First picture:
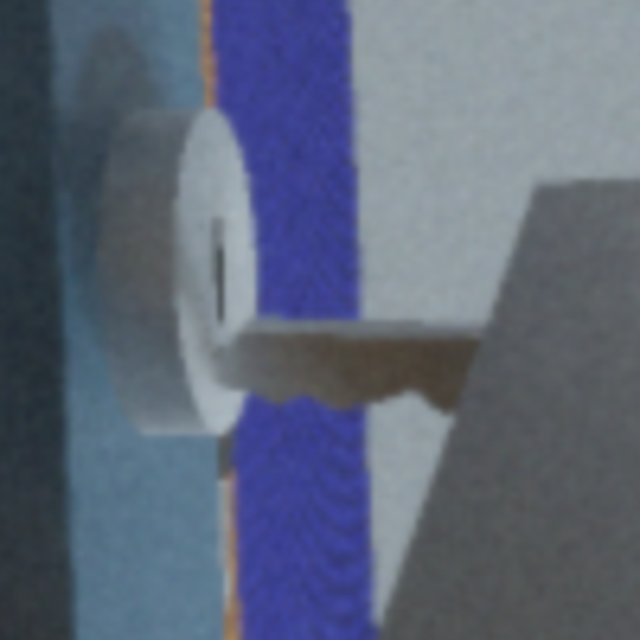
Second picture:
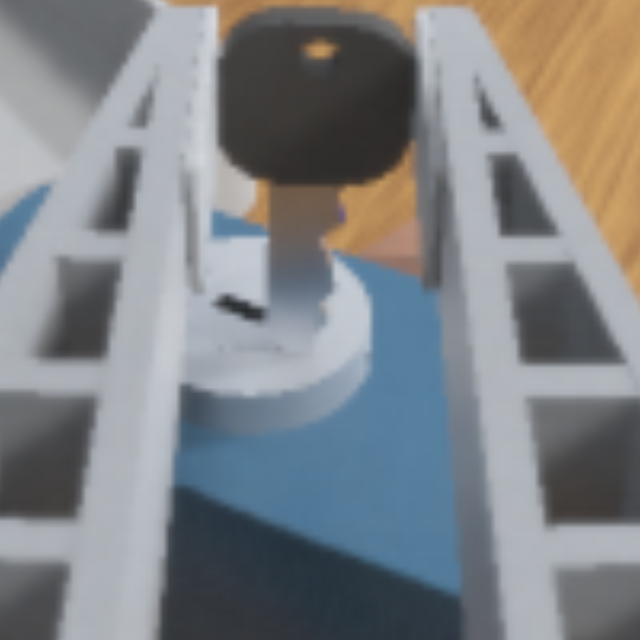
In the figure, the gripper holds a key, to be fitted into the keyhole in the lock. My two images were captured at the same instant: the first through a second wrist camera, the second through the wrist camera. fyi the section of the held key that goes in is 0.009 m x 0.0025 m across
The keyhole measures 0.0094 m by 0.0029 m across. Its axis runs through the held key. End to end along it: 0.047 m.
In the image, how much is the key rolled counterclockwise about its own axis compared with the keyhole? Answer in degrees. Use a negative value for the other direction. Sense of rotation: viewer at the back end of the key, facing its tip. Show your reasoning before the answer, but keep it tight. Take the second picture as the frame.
Across its tip, its midline runs from (289, 345) to (312, 346)
Matched to the keyhole, that would run from (290, 341) to (310, 349)
So it's rolled about 28° counterclockwise
Final answer: 28
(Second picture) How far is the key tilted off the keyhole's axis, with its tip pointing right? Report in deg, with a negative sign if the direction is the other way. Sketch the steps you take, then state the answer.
Tip at (300, 345)
30 mm back along its center line: (312, 145)
If it were straight, that would be at (301, 140)
The difference has a component of 11.5 px right
At about 9.27 px/mm, that's 11.5 / 9.27 = 1.2 mm
Its back end leans asin(1.2 / 30) = 2° that way, so its tip points left
Final answer: -2
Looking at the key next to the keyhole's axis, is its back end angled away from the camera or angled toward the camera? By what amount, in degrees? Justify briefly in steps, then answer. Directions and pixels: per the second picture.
If it were straight, the key would be seen about 48° from end-on
It's seen about 46° from end-on
Its back end leans 48 - 46 = 2° toward the camera, so its tip points away from the camera
Final answer: Toward, 2 degrees
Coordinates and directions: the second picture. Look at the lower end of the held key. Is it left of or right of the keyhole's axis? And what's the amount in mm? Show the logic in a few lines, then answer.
Tip at (300, 345), keyhole at (250, 311)
Gap along the axis ≈ 0.2 mm
Pushed straight in, it lands at (300, 347)
Its miss has a component of 50.0 px right
Scale that way ≈ 8.27 px/mm
Offset = 50.0 / 8.27 = 6.0 mm
Final answer: Right, 6.0 mm
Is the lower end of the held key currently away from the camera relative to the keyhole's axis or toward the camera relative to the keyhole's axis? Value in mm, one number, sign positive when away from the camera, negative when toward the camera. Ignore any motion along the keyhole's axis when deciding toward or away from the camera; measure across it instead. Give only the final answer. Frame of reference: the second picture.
-6.6
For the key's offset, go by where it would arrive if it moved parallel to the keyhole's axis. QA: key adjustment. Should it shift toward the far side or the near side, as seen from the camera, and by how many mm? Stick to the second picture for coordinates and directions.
Far side, 6.6 mm
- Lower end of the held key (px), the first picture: (217, 366)
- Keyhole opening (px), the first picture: (218, 270)
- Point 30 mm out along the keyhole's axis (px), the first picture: (547, 260)
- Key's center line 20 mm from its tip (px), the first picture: (440, 371)
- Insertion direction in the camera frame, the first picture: [-1.00, 0.03, 0.02]
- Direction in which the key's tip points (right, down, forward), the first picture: [-1.00, -0.02, 0.02]
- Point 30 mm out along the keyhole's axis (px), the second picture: (245, 108)
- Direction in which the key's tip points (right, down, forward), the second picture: [-0.05, 0.85, 0.52]
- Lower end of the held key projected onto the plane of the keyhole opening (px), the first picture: (215, 366)
